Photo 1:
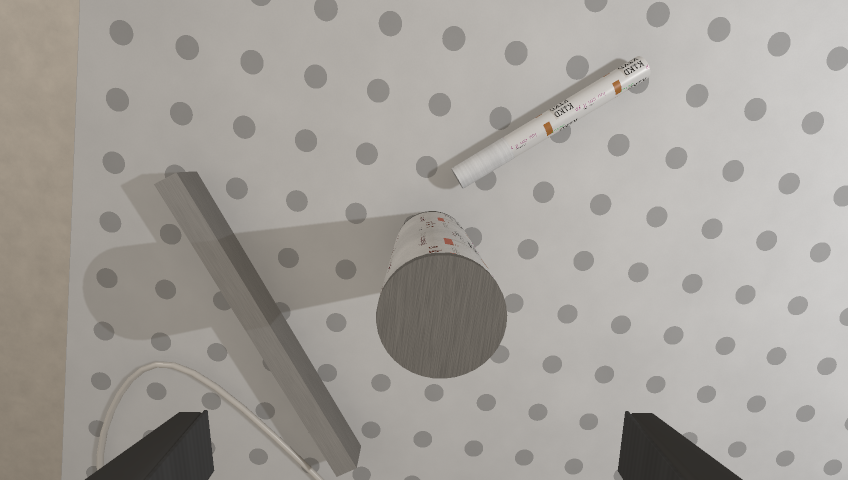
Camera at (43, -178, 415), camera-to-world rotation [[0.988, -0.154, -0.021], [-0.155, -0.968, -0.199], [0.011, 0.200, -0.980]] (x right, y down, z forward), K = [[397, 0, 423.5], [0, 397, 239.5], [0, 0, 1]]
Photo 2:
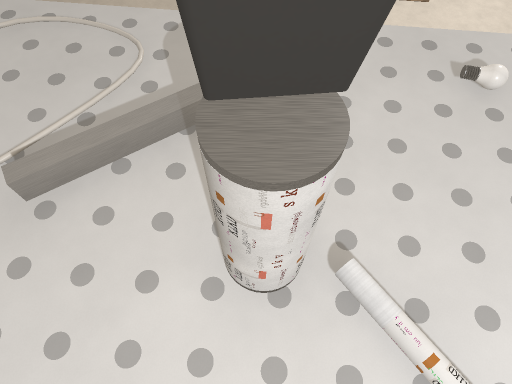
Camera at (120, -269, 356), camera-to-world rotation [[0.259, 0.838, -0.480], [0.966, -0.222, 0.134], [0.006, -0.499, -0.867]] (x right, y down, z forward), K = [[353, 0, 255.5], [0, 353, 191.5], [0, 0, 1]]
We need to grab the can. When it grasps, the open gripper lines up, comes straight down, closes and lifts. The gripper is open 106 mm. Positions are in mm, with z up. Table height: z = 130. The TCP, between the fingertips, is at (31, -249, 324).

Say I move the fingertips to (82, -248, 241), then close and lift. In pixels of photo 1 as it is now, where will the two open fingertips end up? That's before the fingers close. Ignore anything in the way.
(412, 296) and (641, 298)

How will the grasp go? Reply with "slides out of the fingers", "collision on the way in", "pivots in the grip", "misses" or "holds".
collision on the way in

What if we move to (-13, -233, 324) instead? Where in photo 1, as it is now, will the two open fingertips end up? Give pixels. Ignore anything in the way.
(25, 411) and (446, 412)

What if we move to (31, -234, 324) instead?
(196, 389) and (617, 391)

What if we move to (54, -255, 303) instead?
(323, 401) and (661, 402)

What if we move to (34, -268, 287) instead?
(286, 415) and (581, 416)
